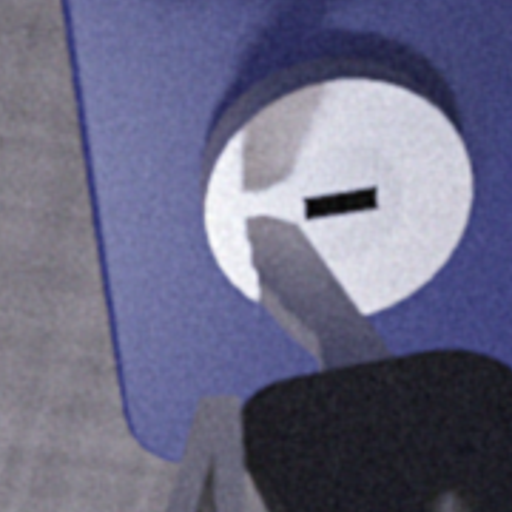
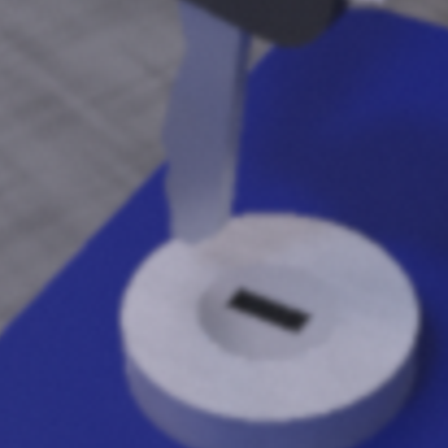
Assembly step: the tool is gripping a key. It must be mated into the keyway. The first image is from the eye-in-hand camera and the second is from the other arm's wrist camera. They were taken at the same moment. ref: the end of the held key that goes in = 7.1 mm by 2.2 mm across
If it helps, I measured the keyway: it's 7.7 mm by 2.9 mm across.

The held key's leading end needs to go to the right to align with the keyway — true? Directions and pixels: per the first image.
Yes

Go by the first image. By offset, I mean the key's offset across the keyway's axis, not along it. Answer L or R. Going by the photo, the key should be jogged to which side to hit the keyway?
R

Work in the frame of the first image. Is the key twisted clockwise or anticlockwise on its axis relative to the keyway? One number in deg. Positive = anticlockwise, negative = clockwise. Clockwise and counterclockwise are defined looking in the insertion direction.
-4

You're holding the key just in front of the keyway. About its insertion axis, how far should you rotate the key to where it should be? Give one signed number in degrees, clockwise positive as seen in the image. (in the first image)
-4°

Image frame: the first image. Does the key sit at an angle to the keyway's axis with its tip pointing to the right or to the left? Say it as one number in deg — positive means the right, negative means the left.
-8

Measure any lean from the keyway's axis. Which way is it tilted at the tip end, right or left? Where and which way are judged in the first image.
left

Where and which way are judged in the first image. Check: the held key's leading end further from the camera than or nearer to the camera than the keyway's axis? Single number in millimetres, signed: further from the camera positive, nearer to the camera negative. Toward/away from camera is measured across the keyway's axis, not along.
-4
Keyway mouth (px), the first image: (340, 203)
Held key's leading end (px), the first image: (253, 224)
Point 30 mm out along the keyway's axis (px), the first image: (415, 371)
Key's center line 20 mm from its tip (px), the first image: (324, 330)
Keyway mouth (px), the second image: (268, 311)
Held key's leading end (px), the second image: (187, 234)
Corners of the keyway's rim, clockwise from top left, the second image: (239, 287), (313, 315), (297, 335), (223, 306)
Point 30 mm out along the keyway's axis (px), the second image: (260, 45)
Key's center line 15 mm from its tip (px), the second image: (200, 116)
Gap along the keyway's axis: 4 mm
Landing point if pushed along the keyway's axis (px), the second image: (189, 267)
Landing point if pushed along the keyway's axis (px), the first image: (247, 204)

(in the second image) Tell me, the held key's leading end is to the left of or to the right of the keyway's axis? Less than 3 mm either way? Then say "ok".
Left

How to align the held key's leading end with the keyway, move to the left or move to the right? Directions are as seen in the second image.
Right
